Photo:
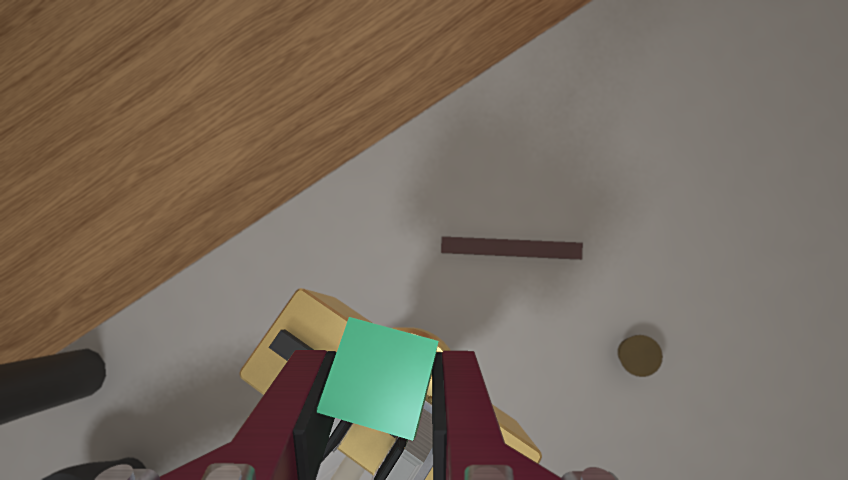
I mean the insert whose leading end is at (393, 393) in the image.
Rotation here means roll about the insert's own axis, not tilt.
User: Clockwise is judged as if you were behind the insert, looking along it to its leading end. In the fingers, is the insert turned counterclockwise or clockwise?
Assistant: clockwise
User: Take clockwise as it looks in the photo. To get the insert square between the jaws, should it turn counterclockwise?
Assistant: yes
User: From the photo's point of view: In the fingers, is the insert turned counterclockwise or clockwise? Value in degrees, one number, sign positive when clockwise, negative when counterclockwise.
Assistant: 15
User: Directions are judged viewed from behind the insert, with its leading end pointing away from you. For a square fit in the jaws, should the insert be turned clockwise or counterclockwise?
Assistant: counterclockwise
